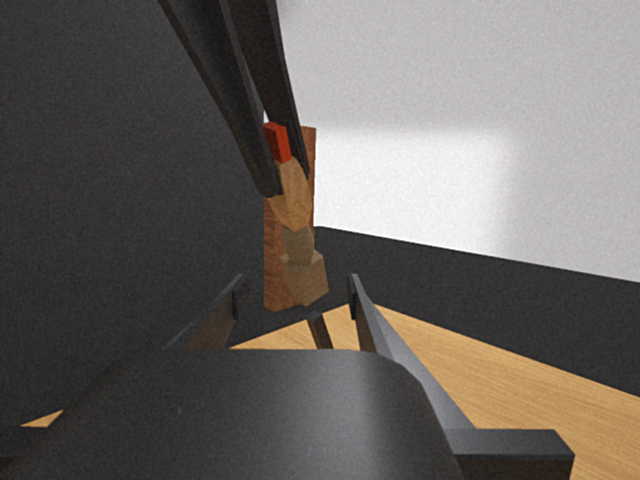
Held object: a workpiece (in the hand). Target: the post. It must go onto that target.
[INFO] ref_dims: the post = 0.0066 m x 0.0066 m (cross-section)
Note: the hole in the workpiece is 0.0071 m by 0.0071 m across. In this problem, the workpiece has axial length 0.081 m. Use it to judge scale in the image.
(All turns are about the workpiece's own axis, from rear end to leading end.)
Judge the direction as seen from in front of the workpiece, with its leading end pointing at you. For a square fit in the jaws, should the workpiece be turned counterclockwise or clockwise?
clockwise
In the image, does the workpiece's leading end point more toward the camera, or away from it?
away
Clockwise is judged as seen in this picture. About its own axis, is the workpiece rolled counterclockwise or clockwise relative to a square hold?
clockwise
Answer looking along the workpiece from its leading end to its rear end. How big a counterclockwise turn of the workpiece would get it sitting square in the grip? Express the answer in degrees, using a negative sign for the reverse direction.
-16
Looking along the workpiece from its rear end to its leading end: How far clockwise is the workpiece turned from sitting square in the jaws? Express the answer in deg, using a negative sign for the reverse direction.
+16
